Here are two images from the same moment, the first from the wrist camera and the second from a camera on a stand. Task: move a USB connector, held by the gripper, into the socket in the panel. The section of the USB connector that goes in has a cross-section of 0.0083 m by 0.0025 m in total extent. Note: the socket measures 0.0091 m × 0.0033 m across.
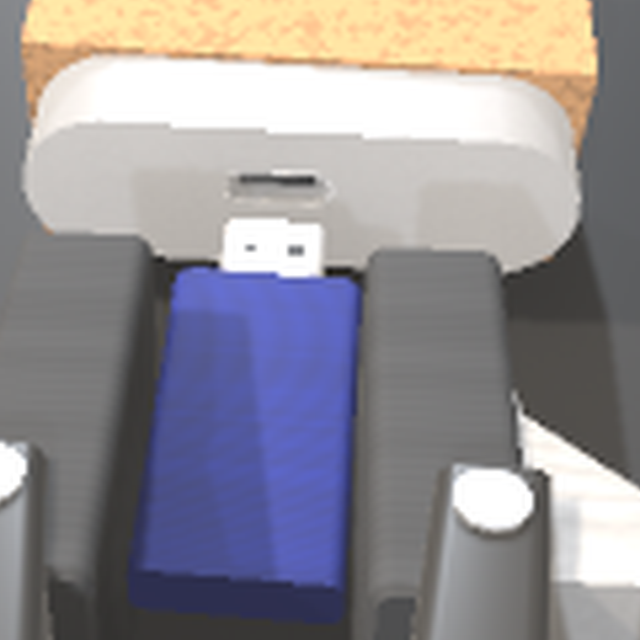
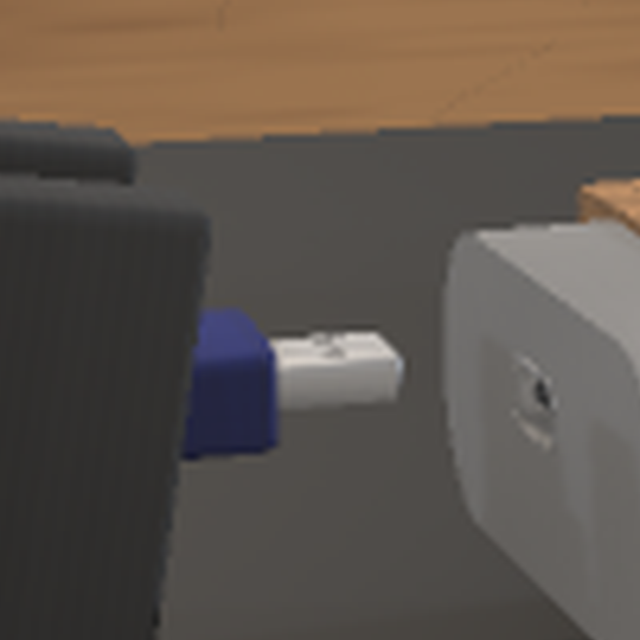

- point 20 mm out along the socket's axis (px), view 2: [168, 440]
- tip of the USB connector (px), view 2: [389, 364]
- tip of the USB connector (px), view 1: [276, 230]
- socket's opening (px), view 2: [533, 403]
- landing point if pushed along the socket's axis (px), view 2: [532, 350]
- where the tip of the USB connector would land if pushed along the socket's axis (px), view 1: [280, 164]
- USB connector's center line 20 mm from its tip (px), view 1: [254, 423]
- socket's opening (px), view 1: [277, 188]
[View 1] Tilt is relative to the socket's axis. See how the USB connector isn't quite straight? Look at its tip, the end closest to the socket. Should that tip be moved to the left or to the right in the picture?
Left
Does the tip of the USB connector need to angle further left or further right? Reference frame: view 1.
Further left
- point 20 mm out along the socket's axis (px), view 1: [266, 363]
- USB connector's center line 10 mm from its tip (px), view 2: [204, 382]
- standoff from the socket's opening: 8 mm
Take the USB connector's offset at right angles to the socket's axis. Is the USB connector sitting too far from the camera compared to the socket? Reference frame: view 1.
No
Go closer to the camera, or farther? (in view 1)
Farther.
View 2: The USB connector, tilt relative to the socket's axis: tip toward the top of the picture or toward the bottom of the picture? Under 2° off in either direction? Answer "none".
none
